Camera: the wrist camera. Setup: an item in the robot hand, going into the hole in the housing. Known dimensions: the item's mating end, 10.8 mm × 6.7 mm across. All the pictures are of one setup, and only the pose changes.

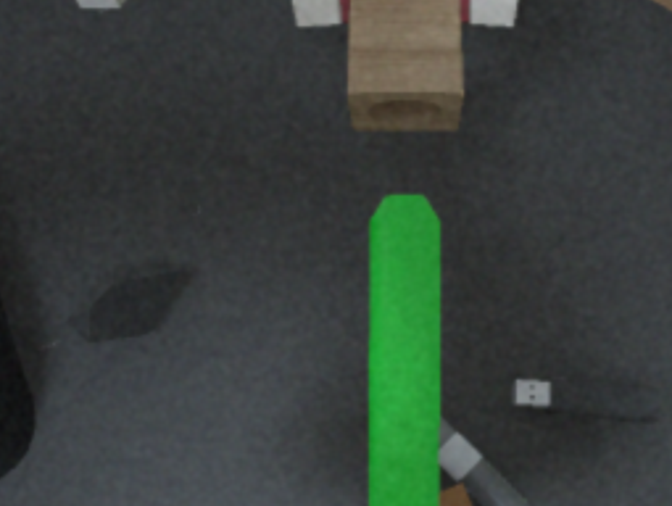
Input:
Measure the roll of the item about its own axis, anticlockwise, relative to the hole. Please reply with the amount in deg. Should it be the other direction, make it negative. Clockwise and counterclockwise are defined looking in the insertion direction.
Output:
0
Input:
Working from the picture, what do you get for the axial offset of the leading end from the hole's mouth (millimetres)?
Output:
17.2

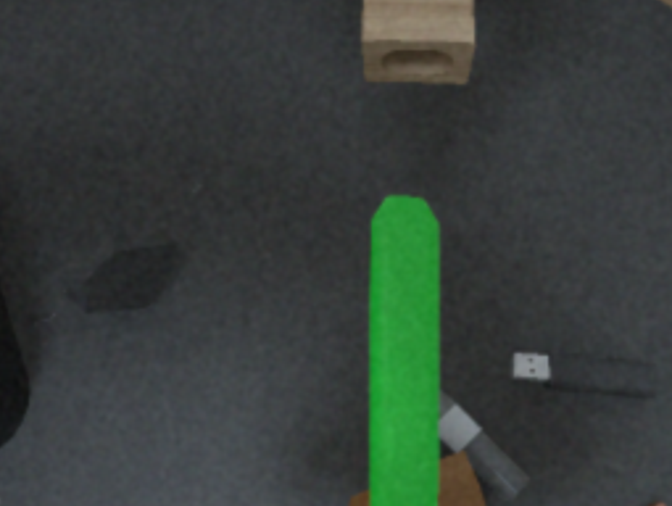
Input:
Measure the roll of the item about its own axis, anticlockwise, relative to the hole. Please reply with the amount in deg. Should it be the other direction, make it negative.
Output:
-16
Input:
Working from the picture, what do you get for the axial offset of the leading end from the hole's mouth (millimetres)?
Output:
27.9

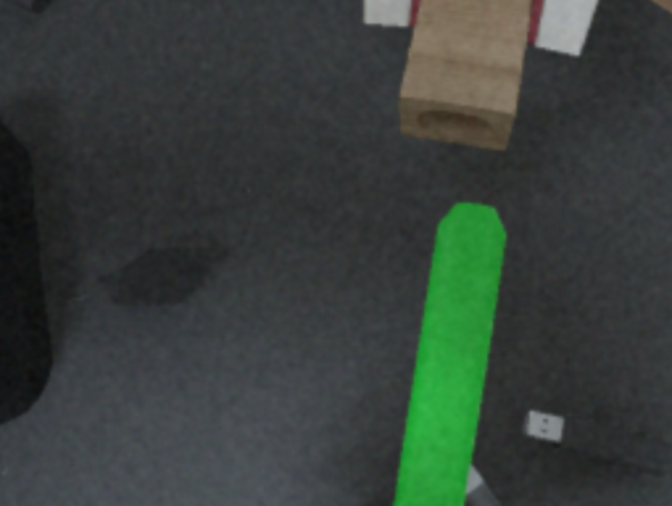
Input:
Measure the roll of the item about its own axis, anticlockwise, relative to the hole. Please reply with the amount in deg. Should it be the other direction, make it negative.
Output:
+4
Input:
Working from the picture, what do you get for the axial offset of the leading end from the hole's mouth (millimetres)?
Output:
14.7

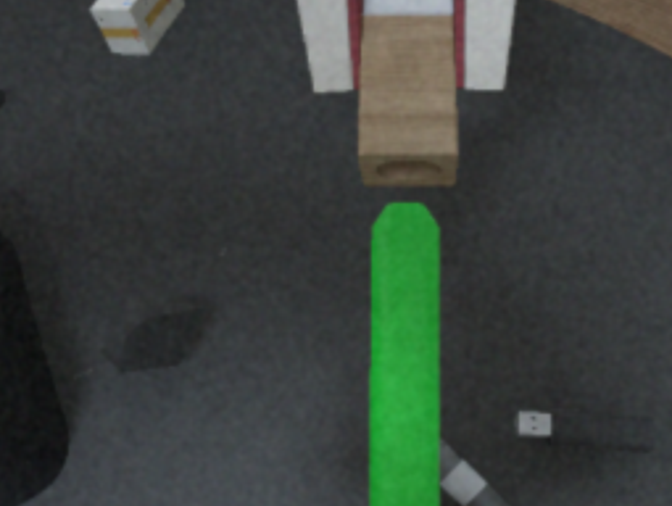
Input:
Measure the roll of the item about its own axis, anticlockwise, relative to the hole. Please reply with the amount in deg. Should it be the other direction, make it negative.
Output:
-2
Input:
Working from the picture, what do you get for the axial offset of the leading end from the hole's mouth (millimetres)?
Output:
14.5

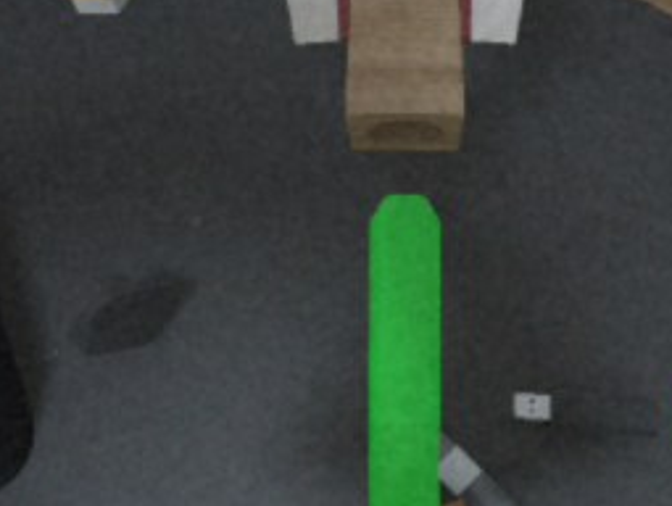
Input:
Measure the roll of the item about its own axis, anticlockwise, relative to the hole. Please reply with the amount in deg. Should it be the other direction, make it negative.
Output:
0
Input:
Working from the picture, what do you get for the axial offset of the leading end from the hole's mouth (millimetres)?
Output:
12.6

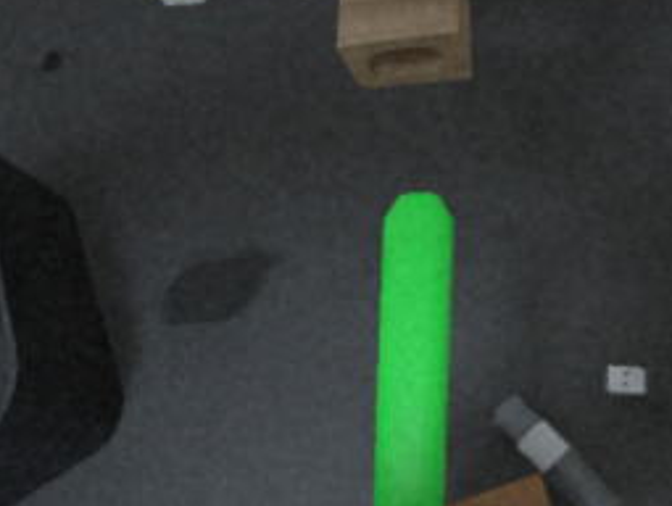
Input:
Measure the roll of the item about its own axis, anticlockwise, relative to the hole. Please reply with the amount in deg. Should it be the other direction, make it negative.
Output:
-1
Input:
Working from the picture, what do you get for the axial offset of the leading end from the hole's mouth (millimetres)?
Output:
21.6

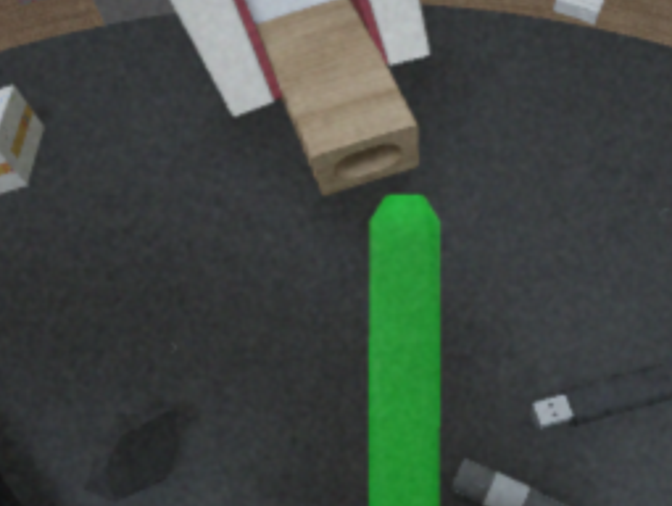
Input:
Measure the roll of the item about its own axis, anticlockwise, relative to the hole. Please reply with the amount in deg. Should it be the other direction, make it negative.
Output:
0
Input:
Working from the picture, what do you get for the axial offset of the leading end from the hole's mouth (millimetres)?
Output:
11.9

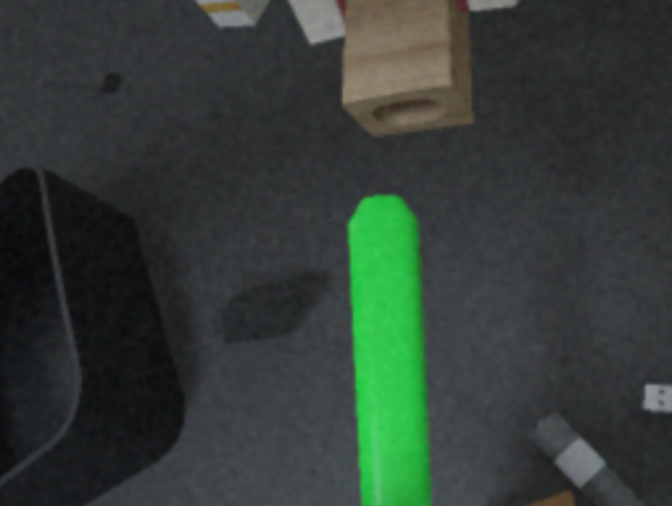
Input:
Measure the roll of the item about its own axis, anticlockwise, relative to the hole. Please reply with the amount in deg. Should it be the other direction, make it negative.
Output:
-20
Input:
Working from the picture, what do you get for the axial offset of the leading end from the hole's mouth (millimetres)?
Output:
16.7
